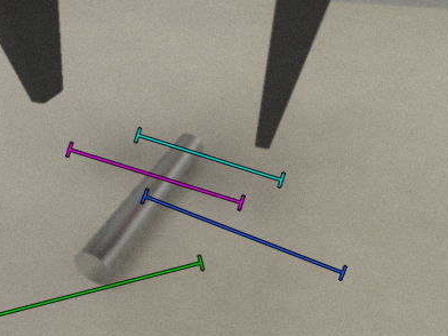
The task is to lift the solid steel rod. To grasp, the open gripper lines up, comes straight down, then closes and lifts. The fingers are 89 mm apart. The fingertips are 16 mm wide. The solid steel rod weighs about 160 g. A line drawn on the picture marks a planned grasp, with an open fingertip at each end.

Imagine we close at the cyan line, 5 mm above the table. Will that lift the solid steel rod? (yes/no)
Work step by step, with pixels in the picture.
Open fingertips: (137, 135) and (281, 180)
Way in: clear.
The fingers overlap it by 12 mm from their tips.
Width at the pads: 16 mm
Once gripped, the pads press on it head-on.
Weight: about 160 g
Center of mass: (150, 195), 45 mm horizontally from the middle of where it's gripped
The pads can hold that.
Answer: yes
